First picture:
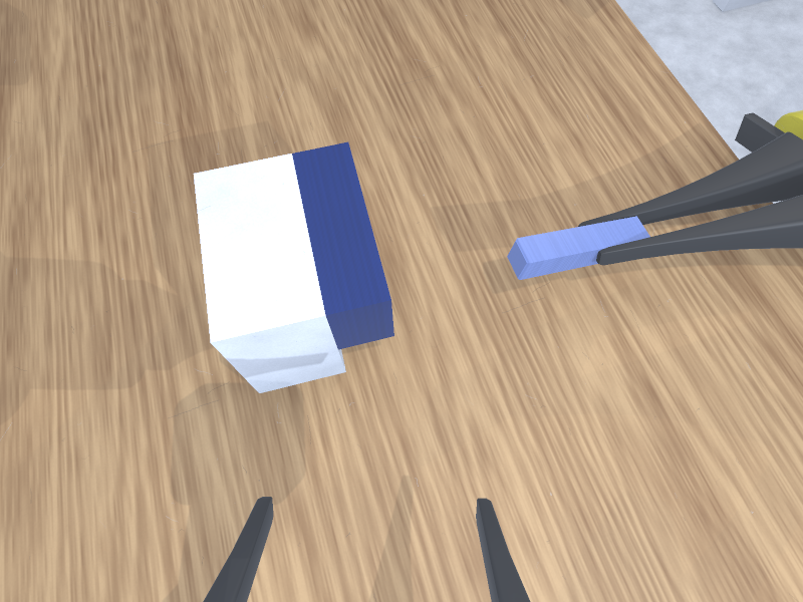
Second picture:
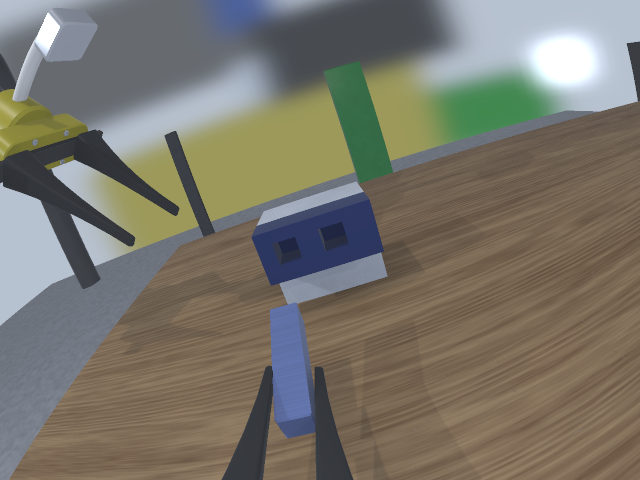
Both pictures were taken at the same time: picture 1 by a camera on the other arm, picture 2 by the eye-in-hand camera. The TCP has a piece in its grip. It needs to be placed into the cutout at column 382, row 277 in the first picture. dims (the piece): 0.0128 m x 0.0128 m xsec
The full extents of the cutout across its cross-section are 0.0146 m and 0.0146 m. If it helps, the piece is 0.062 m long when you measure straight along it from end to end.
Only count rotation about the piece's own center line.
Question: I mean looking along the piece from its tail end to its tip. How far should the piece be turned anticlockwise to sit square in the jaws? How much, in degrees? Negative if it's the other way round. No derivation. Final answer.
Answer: -16

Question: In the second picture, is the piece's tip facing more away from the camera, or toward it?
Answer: Away

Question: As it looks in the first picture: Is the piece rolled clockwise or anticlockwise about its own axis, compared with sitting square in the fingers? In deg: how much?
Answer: 16 degrees clockwise
